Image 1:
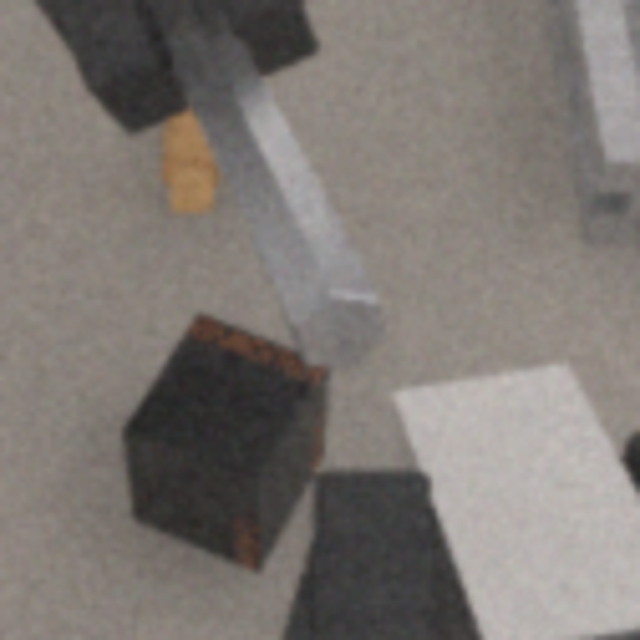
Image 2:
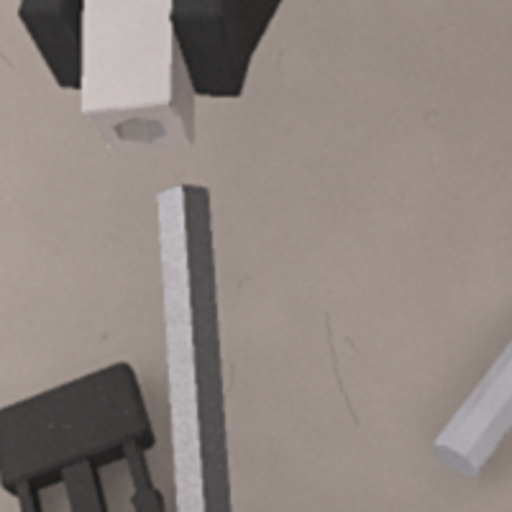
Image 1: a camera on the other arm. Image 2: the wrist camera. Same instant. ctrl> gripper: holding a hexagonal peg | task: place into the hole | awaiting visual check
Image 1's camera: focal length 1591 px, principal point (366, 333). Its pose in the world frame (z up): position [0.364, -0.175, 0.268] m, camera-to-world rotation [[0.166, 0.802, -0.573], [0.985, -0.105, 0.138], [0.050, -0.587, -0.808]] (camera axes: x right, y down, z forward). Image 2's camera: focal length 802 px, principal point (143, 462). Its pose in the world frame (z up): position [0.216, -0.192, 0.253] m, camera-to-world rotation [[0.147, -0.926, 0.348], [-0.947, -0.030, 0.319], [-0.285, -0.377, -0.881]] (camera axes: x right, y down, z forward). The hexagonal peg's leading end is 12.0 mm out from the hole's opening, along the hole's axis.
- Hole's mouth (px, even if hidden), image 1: (478, 450)
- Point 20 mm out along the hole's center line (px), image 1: (417, 304)
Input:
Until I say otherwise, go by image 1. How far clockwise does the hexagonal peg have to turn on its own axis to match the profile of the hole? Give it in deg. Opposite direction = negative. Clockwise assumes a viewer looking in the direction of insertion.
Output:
-10
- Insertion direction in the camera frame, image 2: [0.02, -1.00, 0.05]
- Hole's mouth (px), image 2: (140, 130)
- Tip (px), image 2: (184, 194)
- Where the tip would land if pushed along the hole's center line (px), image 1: (374, 425)
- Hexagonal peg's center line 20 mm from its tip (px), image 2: (193, 333)
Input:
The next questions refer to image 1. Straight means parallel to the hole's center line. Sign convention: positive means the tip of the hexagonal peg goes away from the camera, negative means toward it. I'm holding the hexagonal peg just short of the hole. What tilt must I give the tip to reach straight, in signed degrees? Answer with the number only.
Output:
-2
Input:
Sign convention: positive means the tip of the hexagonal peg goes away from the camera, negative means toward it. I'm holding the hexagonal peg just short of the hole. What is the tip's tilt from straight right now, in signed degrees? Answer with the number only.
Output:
2
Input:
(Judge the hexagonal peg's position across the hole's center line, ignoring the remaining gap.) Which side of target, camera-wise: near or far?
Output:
Near.
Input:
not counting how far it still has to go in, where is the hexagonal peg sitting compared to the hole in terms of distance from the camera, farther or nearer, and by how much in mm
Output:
nearer, 5.9 mm
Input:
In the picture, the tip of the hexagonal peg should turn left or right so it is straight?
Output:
left
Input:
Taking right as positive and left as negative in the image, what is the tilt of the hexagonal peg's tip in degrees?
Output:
4°
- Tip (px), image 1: (343, 333)
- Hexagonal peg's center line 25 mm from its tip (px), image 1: (267, 178)
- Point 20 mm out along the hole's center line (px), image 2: (138, 262)
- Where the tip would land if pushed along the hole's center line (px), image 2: (185, 111)
